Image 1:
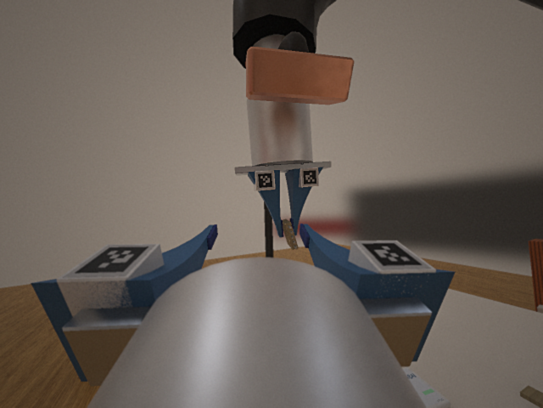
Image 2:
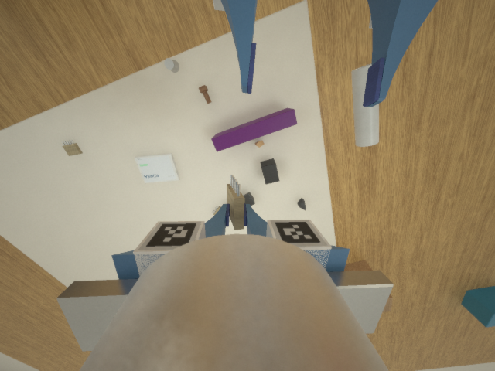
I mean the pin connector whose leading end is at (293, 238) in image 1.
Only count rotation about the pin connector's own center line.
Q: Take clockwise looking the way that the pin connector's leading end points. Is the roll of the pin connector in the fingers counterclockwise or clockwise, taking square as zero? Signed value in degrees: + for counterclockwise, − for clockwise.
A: -13

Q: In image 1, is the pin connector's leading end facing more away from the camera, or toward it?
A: toward
